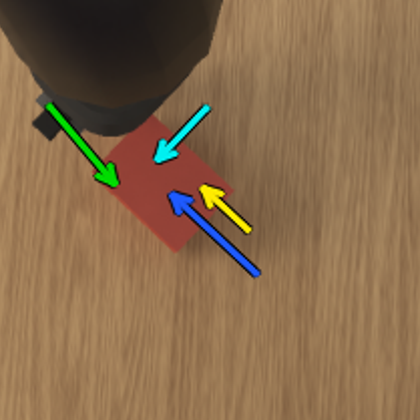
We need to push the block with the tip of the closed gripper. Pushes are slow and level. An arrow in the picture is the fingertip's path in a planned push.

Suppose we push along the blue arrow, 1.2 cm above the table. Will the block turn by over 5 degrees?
No
